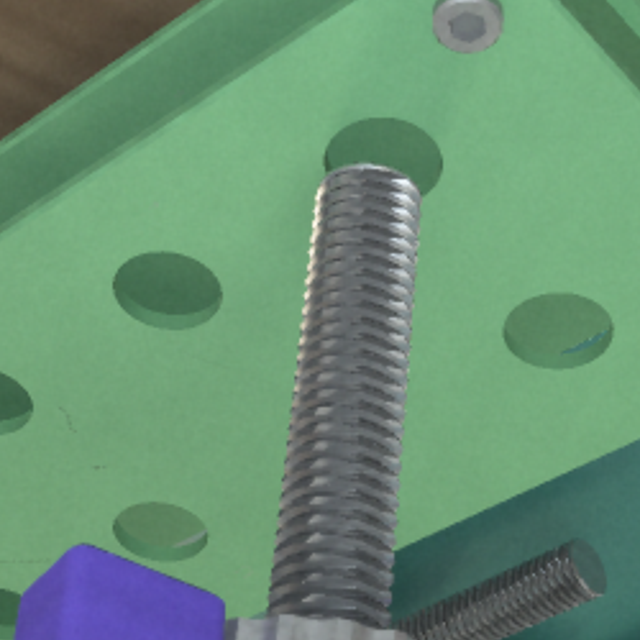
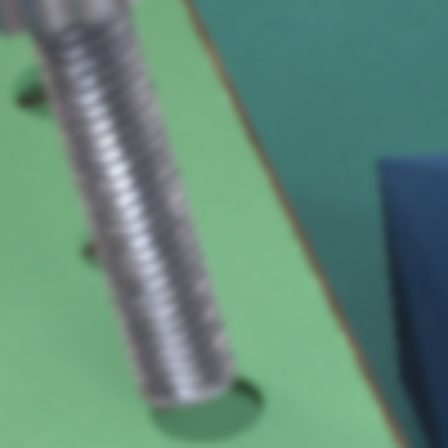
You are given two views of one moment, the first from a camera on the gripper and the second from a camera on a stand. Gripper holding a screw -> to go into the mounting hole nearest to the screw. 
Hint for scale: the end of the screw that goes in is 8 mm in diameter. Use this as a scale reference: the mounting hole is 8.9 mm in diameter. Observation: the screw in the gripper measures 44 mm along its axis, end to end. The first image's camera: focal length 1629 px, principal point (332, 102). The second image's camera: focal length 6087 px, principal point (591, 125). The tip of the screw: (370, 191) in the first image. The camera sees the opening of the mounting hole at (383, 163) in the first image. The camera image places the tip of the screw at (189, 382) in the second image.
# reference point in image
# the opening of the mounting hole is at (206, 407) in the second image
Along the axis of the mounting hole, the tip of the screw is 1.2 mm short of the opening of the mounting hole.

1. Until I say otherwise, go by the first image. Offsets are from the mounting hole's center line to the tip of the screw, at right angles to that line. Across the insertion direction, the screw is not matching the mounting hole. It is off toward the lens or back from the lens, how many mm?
Back from the lens, 1.8 mm.
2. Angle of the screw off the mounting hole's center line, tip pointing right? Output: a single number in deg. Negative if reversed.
+1
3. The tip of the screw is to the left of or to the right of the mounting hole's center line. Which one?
Left
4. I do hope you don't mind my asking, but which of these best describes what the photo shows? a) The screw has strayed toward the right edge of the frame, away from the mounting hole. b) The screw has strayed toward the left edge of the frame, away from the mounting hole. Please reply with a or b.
b
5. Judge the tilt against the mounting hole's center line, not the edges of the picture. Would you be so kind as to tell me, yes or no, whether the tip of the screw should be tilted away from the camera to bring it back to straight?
Yes
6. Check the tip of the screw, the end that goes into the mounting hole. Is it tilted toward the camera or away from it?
Toward the camera
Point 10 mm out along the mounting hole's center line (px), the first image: (377, 256)
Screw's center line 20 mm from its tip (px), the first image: (346, 432)
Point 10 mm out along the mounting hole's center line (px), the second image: (197, 303)
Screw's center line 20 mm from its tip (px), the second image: (122, 161)
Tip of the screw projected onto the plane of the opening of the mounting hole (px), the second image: (190, 395)
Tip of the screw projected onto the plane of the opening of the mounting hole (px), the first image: (370, 180)
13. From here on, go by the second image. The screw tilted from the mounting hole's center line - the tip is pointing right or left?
Right
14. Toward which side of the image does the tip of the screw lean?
Right
